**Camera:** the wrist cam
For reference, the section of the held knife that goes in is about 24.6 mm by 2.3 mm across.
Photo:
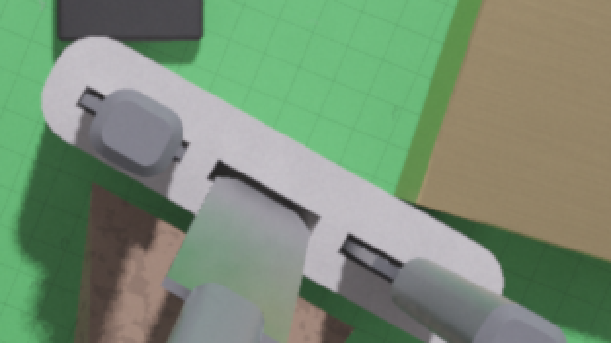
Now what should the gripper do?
Tilt the held knife's back end 13° to the right and 14° toward the top of the picture, pivoting on its tip. Then guide it straight in.
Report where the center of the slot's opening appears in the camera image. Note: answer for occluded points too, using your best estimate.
(263, 198)
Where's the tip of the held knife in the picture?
(264, 198)
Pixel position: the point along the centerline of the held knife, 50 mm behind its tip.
(236, 277)
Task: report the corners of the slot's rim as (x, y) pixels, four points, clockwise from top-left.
(217, 158), (322, 216), (309, 237), (205, 179)
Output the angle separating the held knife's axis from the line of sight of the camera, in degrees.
19°
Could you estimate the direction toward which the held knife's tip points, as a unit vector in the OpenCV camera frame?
[0.25, -0.29, 0.92]
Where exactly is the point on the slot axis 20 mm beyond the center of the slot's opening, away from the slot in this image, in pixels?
(274, 205)
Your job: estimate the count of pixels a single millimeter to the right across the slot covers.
4.3
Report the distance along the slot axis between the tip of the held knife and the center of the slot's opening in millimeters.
Unclear when looking along the axis: about 0 to 12 mm. A side view would help.
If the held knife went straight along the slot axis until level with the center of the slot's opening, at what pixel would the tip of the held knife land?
(264, 197)
